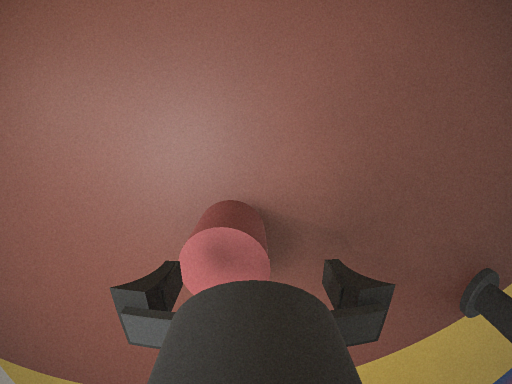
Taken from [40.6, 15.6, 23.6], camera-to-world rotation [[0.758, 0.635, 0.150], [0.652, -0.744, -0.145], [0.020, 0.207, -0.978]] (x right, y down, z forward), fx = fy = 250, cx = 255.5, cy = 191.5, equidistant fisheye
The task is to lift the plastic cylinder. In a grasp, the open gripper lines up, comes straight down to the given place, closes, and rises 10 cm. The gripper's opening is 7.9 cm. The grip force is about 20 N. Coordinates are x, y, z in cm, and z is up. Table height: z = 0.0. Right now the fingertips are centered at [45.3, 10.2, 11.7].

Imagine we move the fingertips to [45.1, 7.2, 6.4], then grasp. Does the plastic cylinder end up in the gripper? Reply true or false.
true

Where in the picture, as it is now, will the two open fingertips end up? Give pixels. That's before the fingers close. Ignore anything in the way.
[175, 261] and [276, 262]
